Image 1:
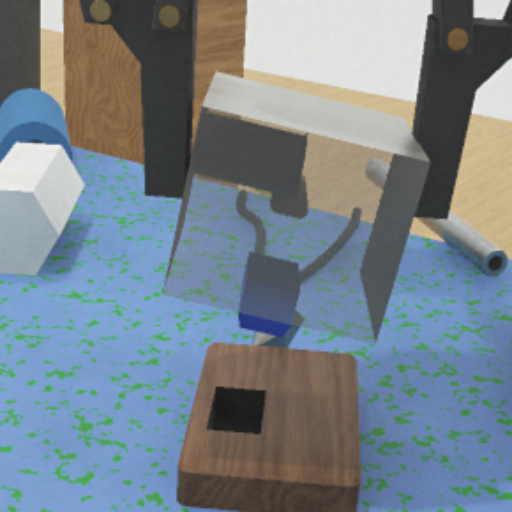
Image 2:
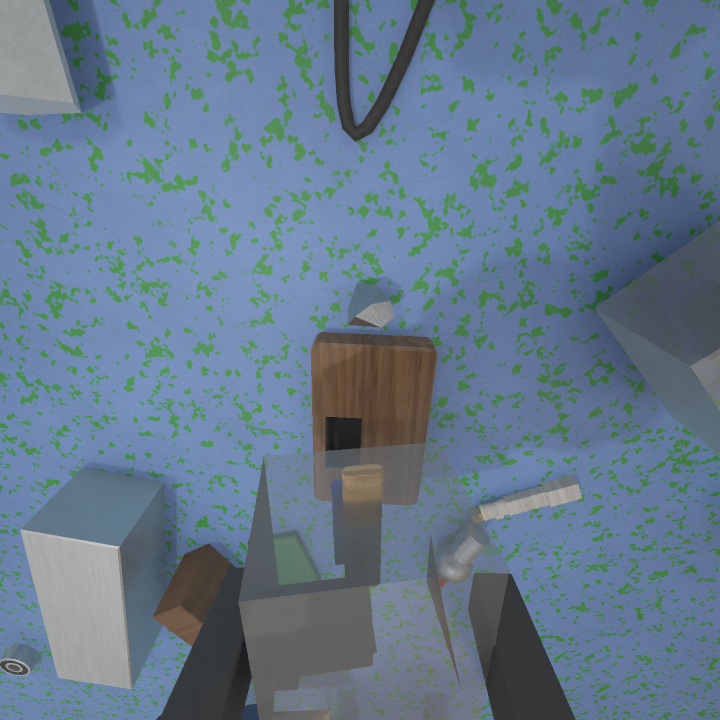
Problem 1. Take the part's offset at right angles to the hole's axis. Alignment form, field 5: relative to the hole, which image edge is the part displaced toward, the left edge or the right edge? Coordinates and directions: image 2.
Right edge

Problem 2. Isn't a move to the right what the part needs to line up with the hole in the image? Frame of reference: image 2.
No

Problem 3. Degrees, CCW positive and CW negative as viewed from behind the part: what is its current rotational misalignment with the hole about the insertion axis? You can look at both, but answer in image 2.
2°

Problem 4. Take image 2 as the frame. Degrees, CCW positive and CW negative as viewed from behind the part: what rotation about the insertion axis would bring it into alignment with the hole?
-2°

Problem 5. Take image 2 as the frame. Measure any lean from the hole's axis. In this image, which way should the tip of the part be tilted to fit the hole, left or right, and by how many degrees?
Right, 9 degrees

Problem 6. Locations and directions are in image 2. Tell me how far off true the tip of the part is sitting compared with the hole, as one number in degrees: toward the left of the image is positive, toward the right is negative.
9°

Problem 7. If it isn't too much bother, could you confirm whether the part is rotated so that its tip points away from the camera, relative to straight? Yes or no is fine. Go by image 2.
Yes

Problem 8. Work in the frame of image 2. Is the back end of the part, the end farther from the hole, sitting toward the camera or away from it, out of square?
Toward the camera

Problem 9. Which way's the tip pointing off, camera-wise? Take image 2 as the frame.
Away from the camera.

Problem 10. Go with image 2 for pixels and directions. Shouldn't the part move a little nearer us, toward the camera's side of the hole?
Yes
